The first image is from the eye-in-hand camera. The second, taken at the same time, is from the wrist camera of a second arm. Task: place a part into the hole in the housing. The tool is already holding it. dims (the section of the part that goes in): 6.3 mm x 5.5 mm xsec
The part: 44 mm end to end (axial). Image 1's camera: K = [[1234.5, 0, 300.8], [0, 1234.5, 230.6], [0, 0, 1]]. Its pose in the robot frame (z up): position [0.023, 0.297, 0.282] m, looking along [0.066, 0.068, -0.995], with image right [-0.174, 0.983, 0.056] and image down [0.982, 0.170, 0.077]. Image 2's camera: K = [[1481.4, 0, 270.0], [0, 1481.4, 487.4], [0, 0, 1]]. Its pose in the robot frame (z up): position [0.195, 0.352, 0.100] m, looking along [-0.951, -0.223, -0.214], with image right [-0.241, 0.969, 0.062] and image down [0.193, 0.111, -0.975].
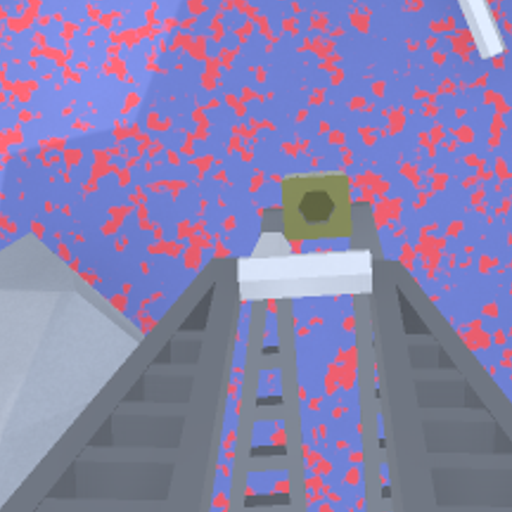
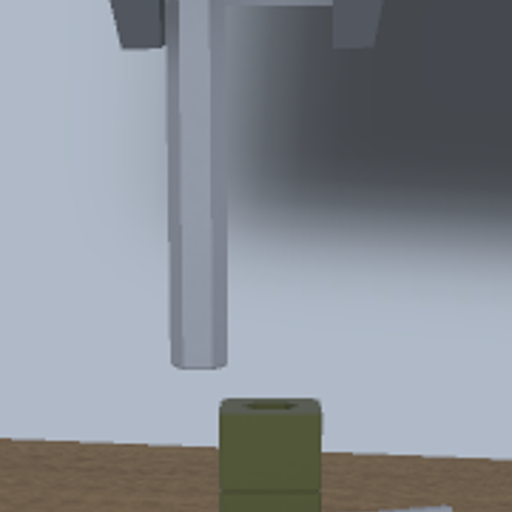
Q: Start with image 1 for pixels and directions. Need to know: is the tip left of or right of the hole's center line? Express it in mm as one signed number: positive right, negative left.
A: -7.4
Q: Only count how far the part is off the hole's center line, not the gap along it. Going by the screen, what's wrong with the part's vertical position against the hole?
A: It's low
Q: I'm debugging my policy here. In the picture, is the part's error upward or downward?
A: Downward
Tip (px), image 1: (272, 248)
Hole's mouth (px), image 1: (316, 207)
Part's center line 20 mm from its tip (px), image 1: (268, 260)
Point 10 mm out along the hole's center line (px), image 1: (317, 211)
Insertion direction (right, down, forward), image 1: [0.01, -0.08, 1.00]
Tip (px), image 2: (199, 367)
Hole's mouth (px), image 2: (270, 406)
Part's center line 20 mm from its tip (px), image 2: (197, 180)
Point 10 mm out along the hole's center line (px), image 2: (270, 318)
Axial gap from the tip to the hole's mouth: 5.3 mm
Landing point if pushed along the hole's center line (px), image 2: (199, 414)
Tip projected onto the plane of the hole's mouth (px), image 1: (273, 245)
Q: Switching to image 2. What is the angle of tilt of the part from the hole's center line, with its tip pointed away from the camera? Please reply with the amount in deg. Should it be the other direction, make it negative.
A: 0
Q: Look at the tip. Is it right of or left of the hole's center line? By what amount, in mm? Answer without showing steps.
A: 7.9 mm left
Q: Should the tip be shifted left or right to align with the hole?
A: Right
